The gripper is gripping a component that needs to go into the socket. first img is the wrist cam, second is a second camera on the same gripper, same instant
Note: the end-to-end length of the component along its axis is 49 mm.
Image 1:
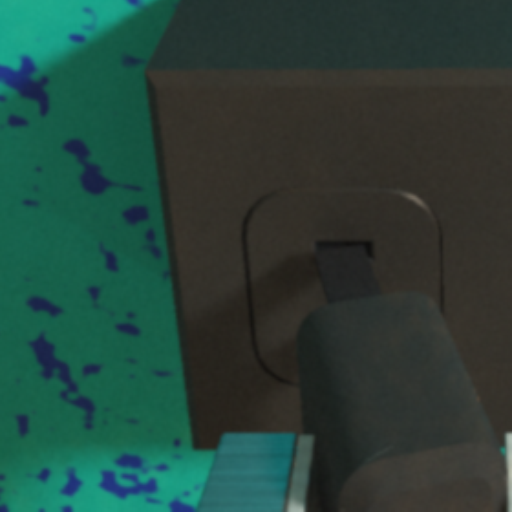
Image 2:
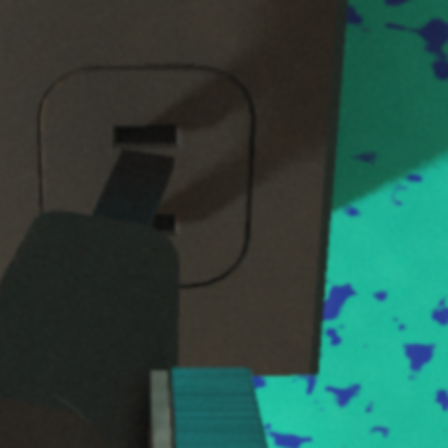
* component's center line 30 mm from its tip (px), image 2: (76, 375)
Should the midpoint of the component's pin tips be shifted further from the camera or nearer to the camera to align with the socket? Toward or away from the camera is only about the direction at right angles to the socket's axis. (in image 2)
nearer
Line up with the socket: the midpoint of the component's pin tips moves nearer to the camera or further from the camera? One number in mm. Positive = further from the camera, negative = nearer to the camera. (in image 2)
-1.2
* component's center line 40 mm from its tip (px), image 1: (411, 505)
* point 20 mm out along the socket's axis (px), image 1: (330, 392)
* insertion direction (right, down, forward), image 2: [-0.02, -0.44, 0.90]
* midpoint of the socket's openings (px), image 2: (146, 181)
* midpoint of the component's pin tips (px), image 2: (148, 200)
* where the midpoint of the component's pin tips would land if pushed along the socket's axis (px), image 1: (342, 284)
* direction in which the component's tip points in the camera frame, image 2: [0.25, -0.45, 0.86]
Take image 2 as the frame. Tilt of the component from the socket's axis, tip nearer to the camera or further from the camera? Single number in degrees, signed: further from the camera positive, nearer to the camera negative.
-1.3
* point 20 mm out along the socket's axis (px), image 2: (150, 287)
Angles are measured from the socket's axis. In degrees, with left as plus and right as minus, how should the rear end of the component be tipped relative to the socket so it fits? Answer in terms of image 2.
-15.5°
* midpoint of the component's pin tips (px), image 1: (341, 293)
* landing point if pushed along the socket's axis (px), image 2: (148, 190)
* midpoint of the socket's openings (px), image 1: (345, 292)
